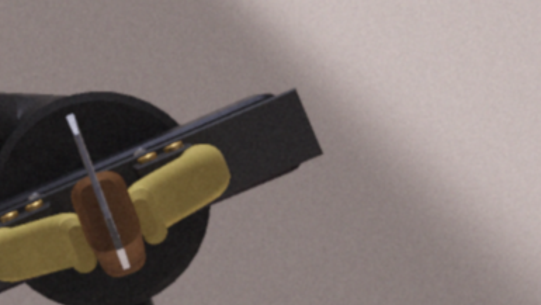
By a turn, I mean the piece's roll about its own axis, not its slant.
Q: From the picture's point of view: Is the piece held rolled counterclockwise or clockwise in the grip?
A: clockwise
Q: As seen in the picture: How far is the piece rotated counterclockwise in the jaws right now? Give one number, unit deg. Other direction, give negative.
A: -3
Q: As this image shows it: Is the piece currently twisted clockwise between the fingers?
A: yes
